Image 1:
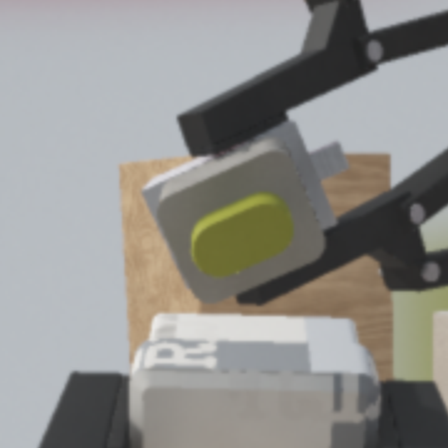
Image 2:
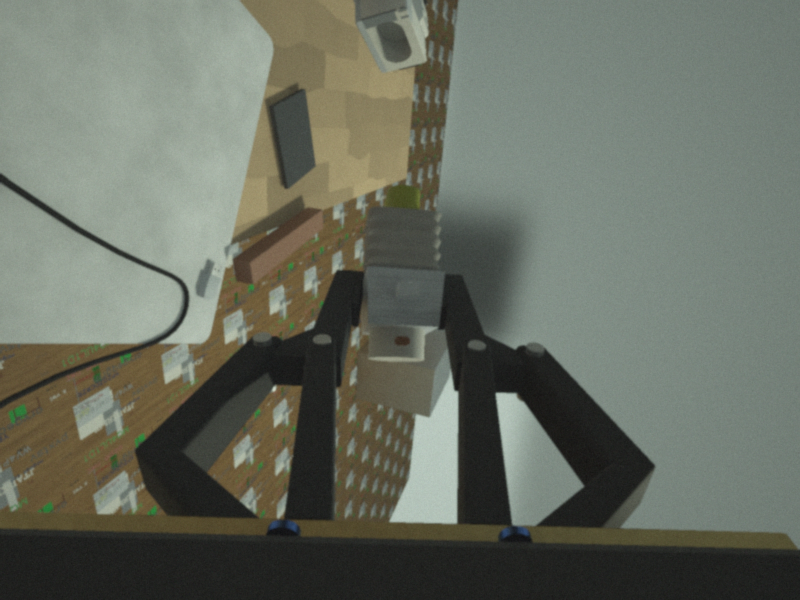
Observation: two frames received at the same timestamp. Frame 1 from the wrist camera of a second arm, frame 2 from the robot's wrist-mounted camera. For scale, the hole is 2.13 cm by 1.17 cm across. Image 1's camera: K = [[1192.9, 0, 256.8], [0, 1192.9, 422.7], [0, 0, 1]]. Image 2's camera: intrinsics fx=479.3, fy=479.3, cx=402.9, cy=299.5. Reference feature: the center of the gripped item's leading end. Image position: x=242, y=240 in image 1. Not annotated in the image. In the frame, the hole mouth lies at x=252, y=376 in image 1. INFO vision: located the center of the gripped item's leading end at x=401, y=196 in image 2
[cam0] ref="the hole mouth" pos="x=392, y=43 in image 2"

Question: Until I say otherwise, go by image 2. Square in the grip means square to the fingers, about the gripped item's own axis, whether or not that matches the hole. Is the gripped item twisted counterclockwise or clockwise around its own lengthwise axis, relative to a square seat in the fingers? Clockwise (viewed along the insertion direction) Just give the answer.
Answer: clockwise
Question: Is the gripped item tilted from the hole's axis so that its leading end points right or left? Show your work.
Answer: Leading end at x=401, y=196
50 mm back along its center line: x=396, y=337
If it were straight, that would be at x=409, y=336
The difference has a component of 12.6 px left
At about 3.01 px/mm, that's 12.6 / 3.01 = 4.2 mm
Its rear end leans asin(4.2 / 50) = 5° that way, so its leading end points right
So: right
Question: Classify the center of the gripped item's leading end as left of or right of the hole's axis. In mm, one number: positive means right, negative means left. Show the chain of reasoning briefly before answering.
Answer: Leading end at x=401, y=196, hole at x=392, y=43
Gap along the axis ≈ 61.7 mm
Pushed straight in, it lands at x=394, y=46
Its miss has a component of 1.0 px right
Scale that way ≈ 2.63 px/mm
Offset = 1.0 / 2.63 = 0.4 mm
So: 0.4
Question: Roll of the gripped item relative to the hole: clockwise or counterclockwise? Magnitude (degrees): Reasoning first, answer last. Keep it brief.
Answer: Across its leading end, its midline runs from x=386, y=194 to x=416, y=197
Matched to the hole, that would run from x=387, y=197 to x=416, y=194
So it's rolled about 25° clockwise
So: 25° clockwise
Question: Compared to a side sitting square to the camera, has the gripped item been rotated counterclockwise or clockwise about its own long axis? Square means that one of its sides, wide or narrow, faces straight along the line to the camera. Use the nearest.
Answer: clockwise
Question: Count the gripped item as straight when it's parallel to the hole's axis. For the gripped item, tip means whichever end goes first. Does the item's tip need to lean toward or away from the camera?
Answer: It needs to lean away from the camera.
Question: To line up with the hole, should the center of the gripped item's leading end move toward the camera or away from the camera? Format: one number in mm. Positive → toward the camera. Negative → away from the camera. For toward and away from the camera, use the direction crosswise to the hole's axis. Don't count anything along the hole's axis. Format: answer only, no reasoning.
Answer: 1.8
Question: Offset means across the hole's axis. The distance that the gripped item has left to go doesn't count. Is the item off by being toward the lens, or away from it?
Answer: Away from the lens, 1.8 mm.
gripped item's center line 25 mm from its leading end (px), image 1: x=240, y=213
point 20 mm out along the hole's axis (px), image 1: x=252, y=323
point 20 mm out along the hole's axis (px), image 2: x=395, y=89
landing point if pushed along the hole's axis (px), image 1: x=240, y=376
